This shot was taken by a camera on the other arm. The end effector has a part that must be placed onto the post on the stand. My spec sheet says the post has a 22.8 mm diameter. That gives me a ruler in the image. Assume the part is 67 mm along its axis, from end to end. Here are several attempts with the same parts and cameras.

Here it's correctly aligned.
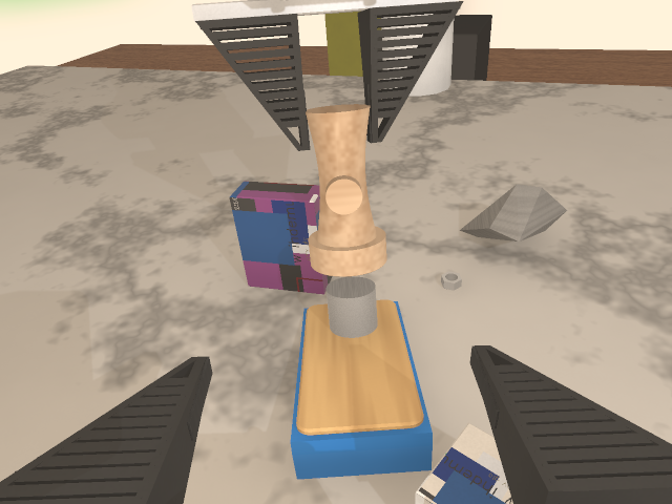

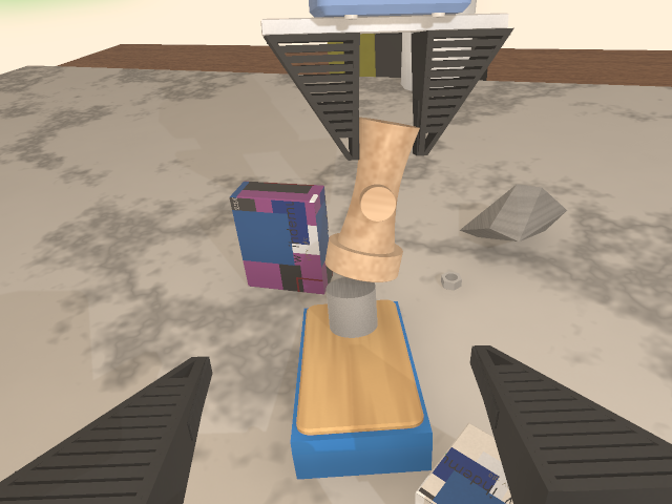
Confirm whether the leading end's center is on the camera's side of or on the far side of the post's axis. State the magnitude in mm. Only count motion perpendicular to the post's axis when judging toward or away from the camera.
Far side, 6 mm
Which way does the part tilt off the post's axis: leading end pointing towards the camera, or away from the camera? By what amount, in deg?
Towards, 4°
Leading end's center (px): [361, 268]

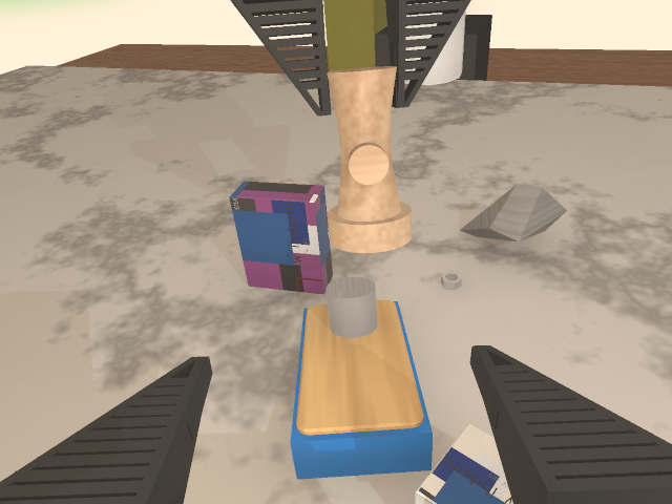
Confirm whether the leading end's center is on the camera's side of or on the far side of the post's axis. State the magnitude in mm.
Camera's side, 11 mm
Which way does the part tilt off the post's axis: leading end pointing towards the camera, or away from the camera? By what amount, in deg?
0°
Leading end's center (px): [370, 238]

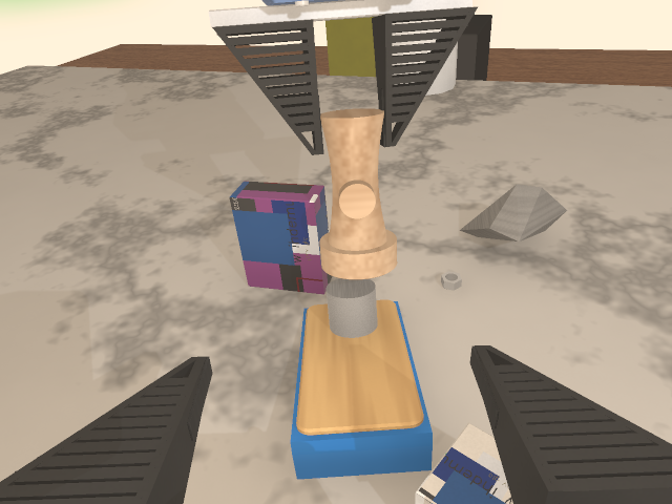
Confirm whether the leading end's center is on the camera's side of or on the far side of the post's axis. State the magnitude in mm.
Far side, 2 mm
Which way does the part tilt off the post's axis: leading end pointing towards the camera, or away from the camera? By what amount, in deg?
Away, 1°
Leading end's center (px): [359, 263]

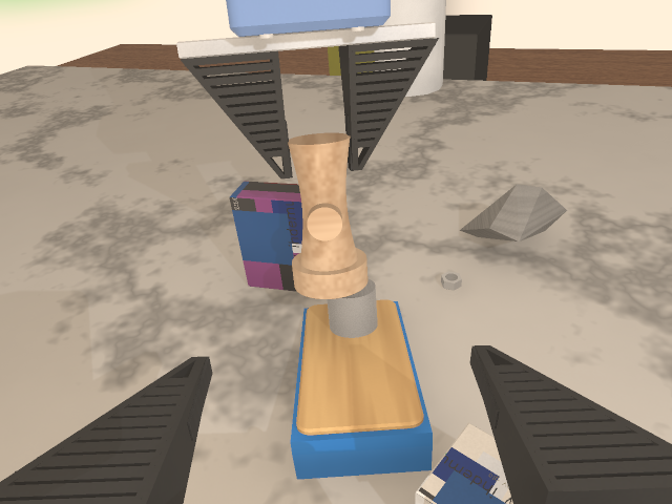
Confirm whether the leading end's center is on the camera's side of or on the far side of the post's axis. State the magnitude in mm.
Far side, 4 mm
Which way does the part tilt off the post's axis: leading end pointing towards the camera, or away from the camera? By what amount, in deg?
0°
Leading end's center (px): [331, 282]

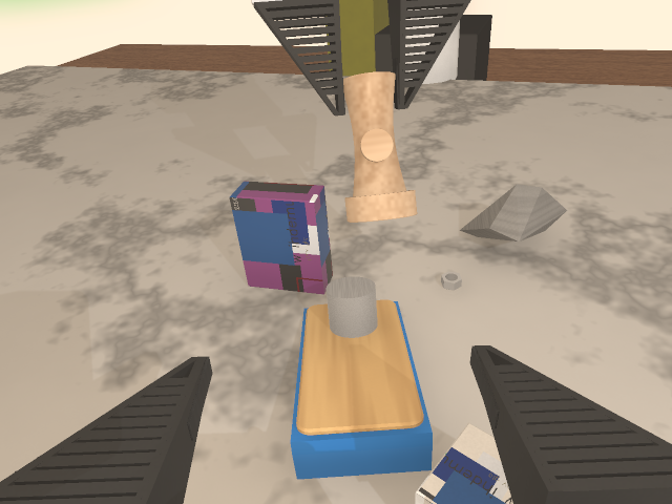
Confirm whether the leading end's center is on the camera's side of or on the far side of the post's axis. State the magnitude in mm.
Far side, 28 mm
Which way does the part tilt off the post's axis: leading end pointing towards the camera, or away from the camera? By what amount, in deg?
Towards, 15°
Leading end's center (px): [382, 217]

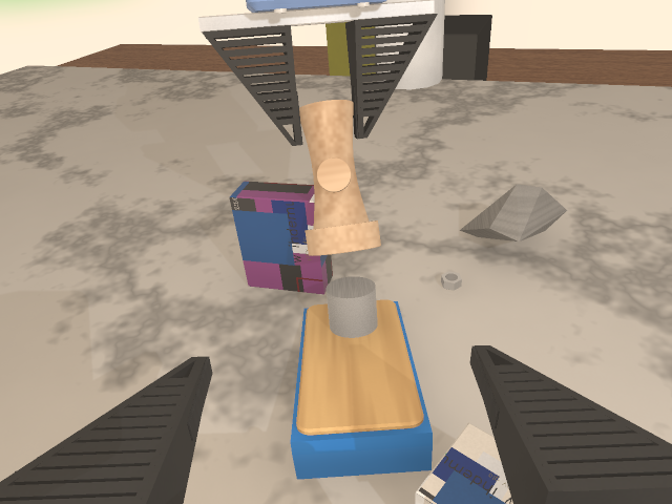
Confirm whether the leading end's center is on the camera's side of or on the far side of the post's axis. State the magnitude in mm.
Far side, 10 mm
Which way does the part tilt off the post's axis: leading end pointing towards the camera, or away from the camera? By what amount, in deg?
Towards, 18°
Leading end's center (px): [344, 250]

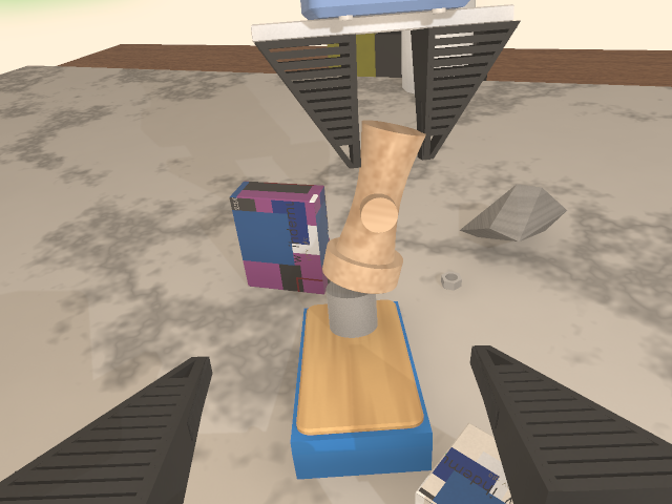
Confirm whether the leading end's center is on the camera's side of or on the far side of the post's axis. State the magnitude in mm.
Camera's side, 3 mm
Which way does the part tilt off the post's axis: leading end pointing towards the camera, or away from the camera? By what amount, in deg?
0°
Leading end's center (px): [359, 275]
